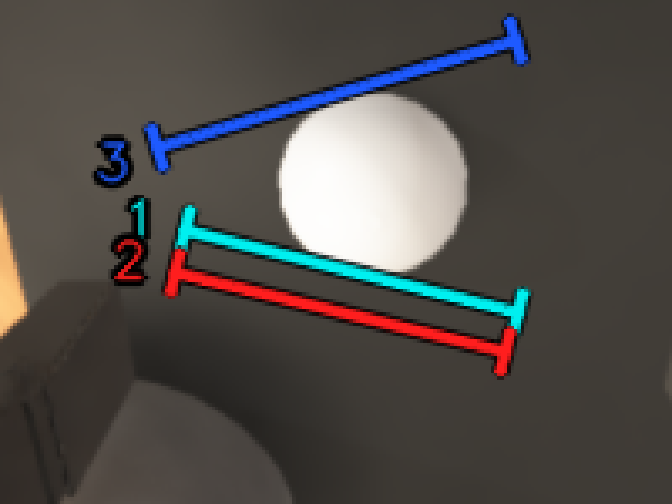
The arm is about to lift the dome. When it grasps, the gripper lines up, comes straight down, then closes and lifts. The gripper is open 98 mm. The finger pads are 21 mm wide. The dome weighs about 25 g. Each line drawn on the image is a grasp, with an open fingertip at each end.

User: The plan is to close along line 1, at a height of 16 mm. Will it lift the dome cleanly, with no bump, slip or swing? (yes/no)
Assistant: no
